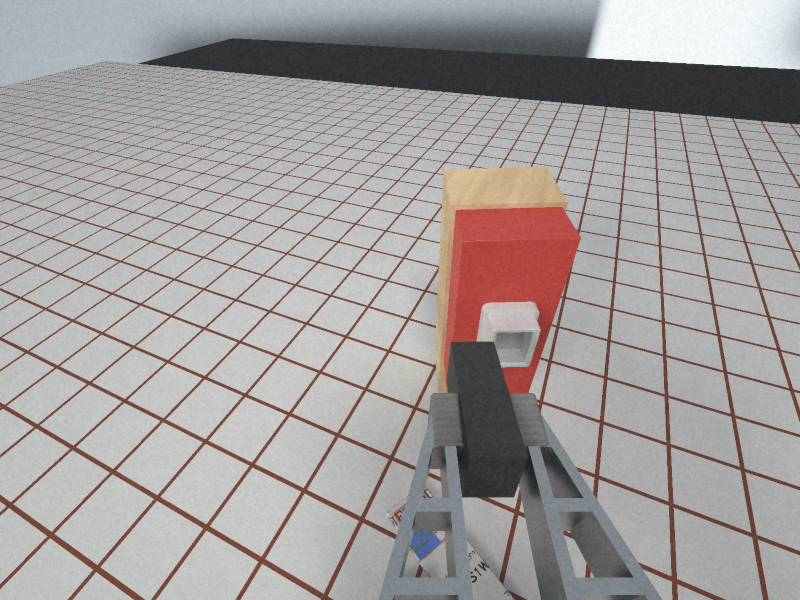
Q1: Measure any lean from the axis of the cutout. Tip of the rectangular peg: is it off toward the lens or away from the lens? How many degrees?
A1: Away from the lens, 6°
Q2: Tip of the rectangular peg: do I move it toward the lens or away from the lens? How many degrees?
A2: Toward the lens, 6°
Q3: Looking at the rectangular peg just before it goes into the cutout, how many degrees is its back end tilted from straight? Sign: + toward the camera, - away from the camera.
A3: +6°
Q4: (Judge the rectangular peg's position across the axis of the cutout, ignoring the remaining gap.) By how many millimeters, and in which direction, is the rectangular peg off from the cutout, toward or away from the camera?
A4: 28.0 mm toward the camera
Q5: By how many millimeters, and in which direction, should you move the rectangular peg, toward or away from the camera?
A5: 28.0 mm away from the camera
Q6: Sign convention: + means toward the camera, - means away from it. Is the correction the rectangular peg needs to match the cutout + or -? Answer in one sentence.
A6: The correction is -.
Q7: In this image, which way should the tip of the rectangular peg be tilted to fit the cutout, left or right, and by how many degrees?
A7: Right, 2 degrees
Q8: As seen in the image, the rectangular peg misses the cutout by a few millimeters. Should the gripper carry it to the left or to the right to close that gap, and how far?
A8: To the right, 17.4 mm
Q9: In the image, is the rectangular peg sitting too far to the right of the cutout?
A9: No
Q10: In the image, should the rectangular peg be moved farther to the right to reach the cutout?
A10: Yes
